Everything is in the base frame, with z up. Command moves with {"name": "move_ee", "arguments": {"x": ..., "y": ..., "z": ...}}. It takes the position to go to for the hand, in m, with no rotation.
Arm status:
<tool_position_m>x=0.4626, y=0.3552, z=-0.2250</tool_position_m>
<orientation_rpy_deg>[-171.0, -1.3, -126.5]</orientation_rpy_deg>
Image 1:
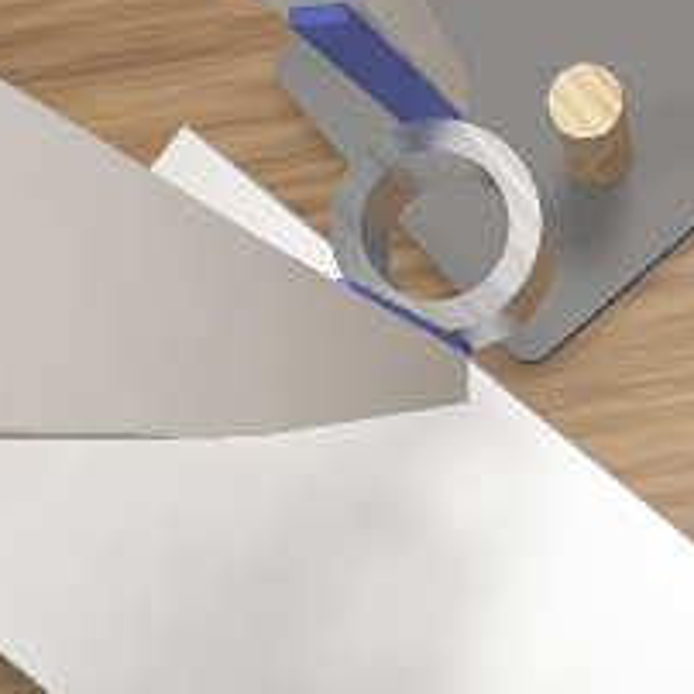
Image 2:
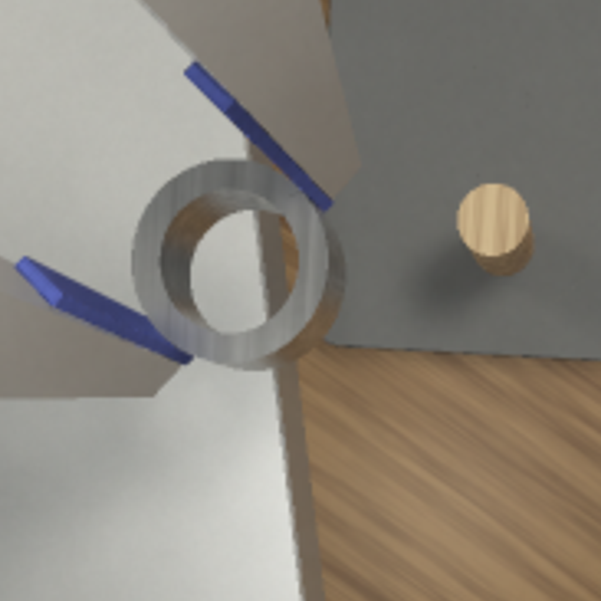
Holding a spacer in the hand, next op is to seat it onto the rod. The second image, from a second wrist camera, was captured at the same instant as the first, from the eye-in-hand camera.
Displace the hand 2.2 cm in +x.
{"name": "move_ee", "arguments": {"x": 0.4846, "y": 0.3552, "z": -0.2250}}
